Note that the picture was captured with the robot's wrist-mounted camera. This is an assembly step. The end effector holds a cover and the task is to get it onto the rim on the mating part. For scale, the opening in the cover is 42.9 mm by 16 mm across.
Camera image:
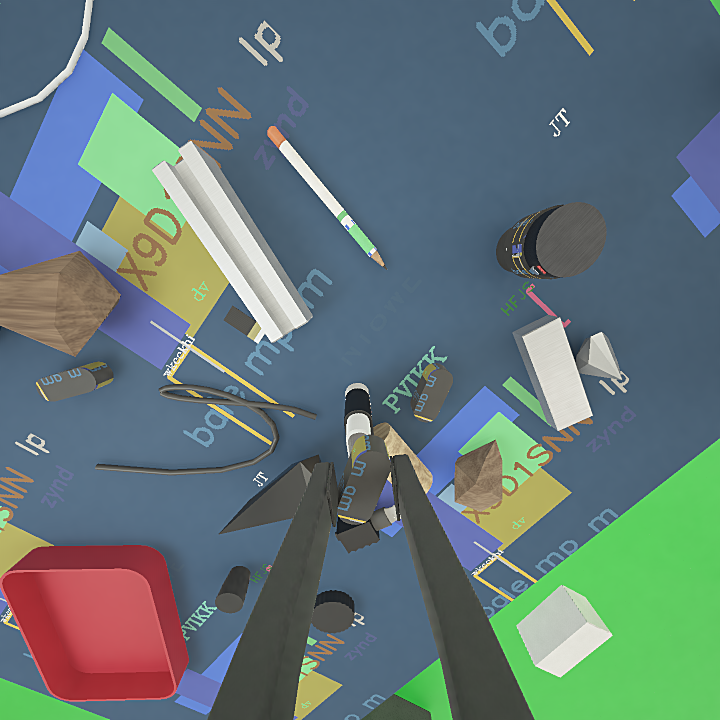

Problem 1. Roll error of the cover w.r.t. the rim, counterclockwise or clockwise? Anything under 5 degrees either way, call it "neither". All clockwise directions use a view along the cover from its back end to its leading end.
clockwise

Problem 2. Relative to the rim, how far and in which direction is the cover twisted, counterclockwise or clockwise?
It's twisted 26° clockwise.

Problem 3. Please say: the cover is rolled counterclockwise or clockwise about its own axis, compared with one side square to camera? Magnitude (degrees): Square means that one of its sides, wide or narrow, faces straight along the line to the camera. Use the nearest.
25 degrees clockwise

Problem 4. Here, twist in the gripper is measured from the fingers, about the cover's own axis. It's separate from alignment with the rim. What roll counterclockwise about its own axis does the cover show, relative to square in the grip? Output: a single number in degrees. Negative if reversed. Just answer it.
-26

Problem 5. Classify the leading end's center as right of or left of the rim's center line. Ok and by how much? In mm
0 mm

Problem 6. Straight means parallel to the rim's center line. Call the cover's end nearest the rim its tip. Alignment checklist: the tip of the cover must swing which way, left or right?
right

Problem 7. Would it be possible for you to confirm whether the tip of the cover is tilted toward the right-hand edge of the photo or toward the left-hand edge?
It is tilted toward the left-hand edge.

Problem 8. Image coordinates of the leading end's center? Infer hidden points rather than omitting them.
(361, 469)

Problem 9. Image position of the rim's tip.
(361, 459)

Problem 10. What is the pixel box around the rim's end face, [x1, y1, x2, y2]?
[346, 428, 376, 487]

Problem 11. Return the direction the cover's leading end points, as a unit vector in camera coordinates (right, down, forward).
[-0.06, -0.26, 0.96]

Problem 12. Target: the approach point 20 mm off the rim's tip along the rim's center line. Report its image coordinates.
(362, 481)

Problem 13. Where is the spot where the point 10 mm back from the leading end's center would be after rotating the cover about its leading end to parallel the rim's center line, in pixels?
(362, 480)

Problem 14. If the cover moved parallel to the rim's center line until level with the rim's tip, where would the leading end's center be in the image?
(361, 458)

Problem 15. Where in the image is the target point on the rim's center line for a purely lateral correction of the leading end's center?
(361, 469)

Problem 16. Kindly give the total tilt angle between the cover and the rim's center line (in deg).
3
